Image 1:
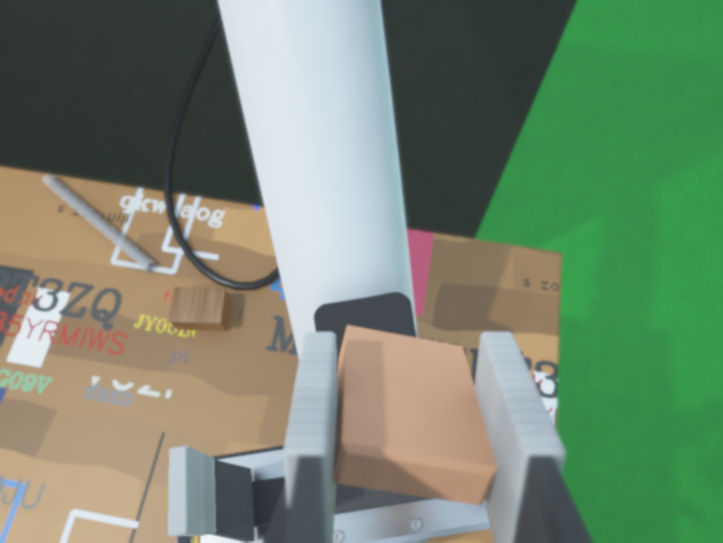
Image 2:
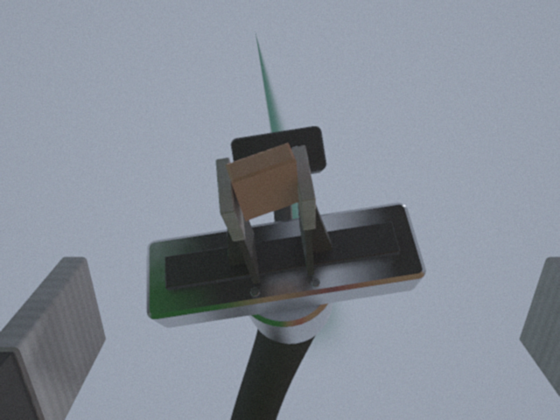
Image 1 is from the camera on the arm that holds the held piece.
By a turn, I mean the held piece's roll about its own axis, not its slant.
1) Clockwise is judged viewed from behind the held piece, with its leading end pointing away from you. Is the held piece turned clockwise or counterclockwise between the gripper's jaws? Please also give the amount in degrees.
clockwise, 12°
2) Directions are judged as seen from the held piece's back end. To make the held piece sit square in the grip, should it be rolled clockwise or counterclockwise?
counterclockwise
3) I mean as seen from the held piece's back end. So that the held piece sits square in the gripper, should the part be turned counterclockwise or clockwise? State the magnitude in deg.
counterclockwise, 12°
